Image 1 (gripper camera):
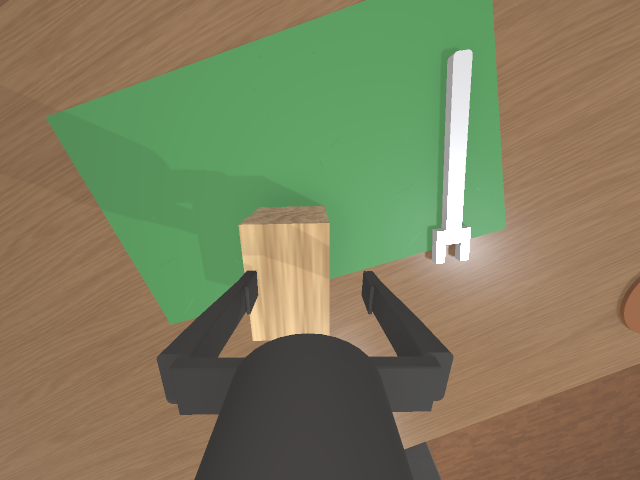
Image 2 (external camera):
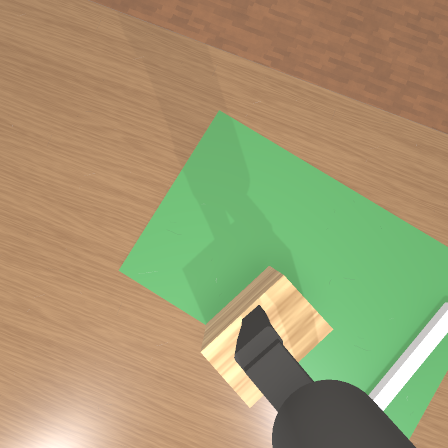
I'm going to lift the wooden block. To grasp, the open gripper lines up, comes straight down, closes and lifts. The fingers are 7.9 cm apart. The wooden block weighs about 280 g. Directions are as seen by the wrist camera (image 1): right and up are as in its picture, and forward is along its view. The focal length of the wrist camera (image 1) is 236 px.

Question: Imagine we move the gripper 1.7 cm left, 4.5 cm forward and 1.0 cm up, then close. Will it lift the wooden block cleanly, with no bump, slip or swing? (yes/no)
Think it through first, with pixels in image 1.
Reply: Open fingertips: (251, 263) and (335, 263)
Their height above the table: 2.9 cm
Way in: clear.
The fingers overlap it by 4.3 cm from their tips.
Width at the pads: 6.4 cm
Once gripped, the pads press on it head-on.
Weight: about 280 g
Center of mass: (291, 267), 0.2 cm horizontally from the middle of where it's gripped
The pads can hold that.
Answer: yes

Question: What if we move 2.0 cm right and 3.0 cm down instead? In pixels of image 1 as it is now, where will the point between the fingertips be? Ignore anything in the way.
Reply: (336, 323)

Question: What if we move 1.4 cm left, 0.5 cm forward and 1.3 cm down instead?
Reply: (291, 298)

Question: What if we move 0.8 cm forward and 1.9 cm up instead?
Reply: (310, 256)

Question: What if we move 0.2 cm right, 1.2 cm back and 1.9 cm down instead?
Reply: (312, 312)
